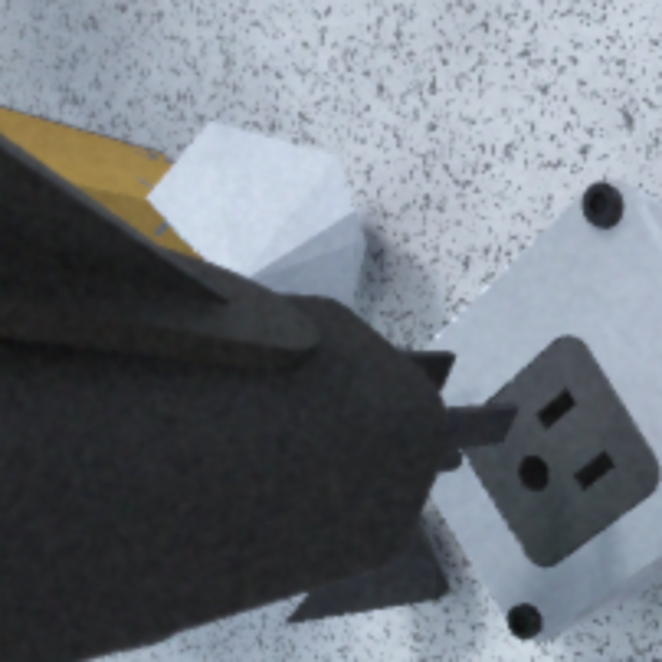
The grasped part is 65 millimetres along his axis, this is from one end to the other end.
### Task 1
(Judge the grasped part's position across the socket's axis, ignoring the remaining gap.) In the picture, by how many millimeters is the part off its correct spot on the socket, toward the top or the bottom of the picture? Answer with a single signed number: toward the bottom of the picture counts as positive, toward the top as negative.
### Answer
-6.1 mm

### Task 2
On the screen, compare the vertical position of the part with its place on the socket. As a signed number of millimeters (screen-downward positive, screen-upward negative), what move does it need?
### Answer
+6.1 mm

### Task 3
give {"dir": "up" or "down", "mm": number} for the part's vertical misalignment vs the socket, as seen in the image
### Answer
{"dir": "up", "mm": 6.1}

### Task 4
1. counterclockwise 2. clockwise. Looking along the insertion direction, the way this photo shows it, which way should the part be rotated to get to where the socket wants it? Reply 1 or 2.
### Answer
2

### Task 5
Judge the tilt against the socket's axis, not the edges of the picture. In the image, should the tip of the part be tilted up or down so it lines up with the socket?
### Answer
down

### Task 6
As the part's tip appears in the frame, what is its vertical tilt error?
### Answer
Tip tilted up
